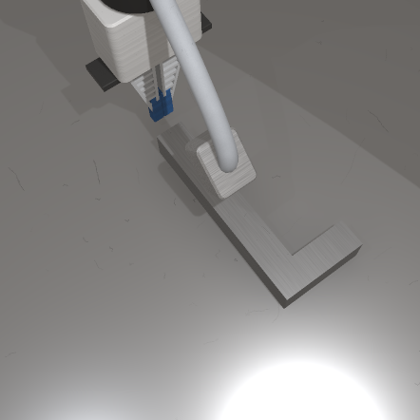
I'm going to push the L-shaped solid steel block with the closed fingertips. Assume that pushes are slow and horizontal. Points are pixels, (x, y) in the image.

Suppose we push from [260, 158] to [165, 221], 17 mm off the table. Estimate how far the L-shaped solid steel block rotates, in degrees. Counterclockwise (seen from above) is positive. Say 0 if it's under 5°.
39
